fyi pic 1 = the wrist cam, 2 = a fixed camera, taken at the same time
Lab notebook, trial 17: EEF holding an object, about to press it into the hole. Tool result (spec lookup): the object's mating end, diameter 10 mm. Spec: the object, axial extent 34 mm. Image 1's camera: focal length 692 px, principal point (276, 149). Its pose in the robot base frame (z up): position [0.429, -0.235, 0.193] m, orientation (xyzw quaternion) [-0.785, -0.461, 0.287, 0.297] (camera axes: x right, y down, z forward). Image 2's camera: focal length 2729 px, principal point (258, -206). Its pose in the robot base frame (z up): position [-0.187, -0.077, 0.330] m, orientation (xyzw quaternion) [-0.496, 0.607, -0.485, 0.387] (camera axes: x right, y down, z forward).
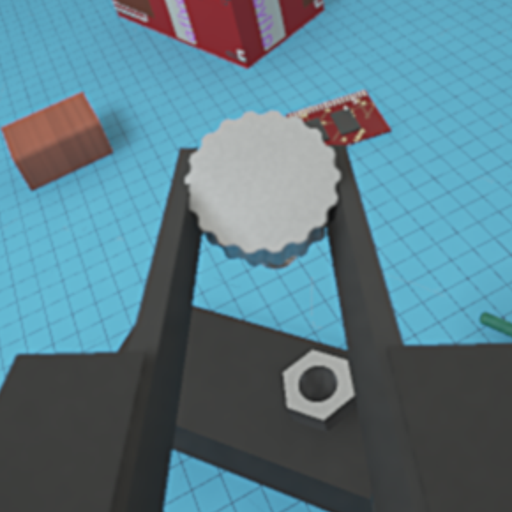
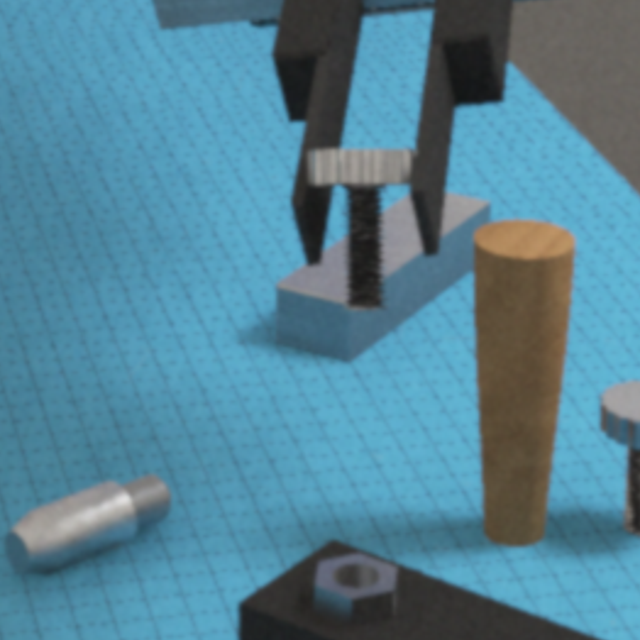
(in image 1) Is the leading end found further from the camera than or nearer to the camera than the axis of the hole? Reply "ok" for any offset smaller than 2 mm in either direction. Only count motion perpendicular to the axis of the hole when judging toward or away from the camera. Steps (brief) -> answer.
Image 1: leading end at (276, 246), hole at (317, 383)
Image 2: leading end at (365, 310), hole at (356, 575)
Let g be the gap along the axis, d the offset away from image 1's camera, and s the offset to the right in image 1
s ≈ -0.9 mm
In image 1 it looks 26.9 mm out along the axis: 0.5 g + 0.87 d = 26.9
In image 2 it looks 54.7 mm out along the axis: 0.87 g - 0.49 d - 0.02 s = 54.7
Solving: g = 60.6 mm, d = -3.9 mm
Answer: Nearer
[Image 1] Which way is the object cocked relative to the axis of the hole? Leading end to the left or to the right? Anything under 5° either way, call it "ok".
ok
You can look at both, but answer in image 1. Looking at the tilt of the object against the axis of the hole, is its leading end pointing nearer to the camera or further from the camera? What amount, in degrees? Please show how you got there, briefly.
If it were straight, the object would be seen about 41° from end-on
It's seen about 18° from end-on
Its rear end leans 41 - 18 = 23° nearer to the camera, so its leading end points further from the camera
Answer: 23° further
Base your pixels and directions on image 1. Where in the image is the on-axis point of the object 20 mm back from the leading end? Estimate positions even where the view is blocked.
(268, 210)
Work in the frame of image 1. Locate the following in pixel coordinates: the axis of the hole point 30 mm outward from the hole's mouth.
(300, 317)
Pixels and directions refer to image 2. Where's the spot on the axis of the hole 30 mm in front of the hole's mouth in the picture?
(358, 449)
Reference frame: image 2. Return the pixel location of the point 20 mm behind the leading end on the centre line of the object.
(364, 216)
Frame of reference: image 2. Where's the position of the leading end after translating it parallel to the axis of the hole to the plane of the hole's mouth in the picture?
(359, 567)
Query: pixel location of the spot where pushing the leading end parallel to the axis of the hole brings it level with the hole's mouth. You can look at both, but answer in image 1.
(318, 397)
